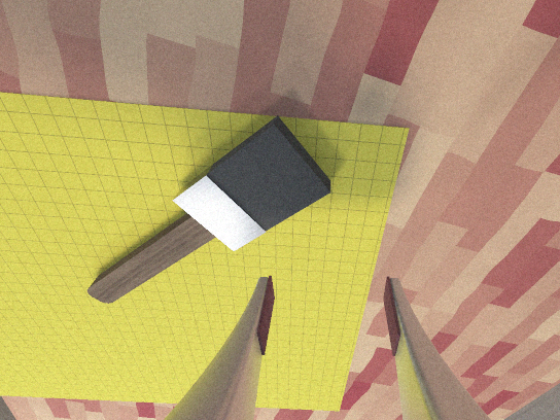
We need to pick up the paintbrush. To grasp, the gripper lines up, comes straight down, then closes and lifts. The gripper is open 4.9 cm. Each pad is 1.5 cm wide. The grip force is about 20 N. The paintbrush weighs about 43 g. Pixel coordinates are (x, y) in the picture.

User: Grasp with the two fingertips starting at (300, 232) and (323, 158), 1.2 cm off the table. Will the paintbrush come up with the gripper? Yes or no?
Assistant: No
